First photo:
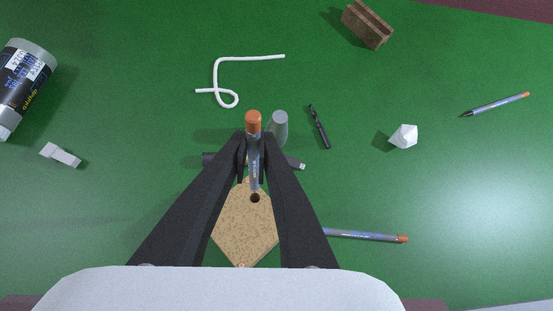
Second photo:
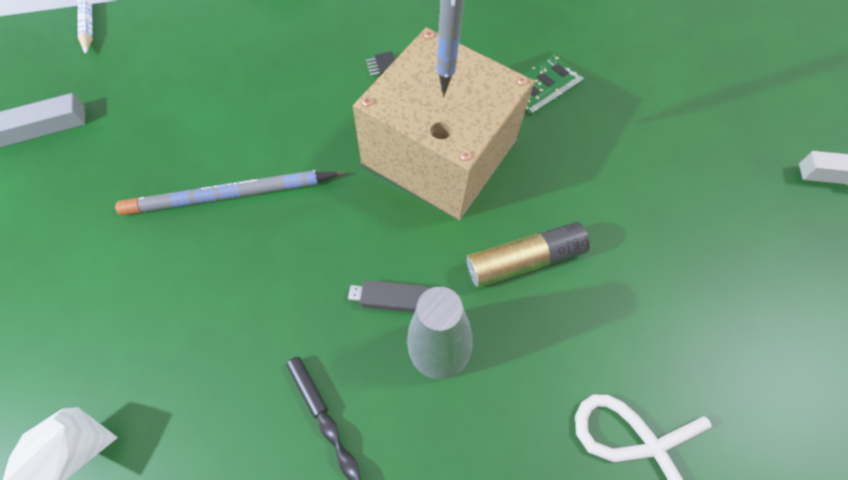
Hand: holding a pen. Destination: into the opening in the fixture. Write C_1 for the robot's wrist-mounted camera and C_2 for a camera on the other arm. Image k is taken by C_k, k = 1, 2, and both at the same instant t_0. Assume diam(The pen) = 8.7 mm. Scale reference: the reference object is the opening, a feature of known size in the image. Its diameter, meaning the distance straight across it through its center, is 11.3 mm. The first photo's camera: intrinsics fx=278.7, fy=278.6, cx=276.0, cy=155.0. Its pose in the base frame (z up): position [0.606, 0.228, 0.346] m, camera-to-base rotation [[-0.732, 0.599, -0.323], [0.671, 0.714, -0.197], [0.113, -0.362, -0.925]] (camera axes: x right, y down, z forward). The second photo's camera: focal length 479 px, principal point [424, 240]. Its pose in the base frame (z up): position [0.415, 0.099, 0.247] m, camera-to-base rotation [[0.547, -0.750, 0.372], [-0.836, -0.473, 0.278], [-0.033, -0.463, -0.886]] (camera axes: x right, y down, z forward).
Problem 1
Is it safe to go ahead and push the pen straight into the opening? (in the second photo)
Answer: Yes. It's lined up and straight, so push it straight in.
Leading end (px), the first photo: [254, 191]
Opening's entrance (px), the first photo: [254, 197]
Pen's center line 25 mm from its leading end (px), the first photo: [254, 183]
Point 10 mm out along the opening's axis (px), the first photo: [254, 195]
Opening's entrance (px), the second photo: [440, 130]
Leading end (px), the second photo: [443, 97]
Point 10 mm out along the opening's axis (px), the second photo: [442, 117]
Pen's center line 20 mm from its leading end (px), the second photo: [446, 64]
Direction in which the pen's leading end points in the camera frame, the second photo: [-0.03, 0.43, 0.90]
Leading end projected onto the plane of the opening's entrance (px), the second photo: [440, 129]
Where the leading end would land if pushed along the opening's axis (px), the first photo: [254, 198]
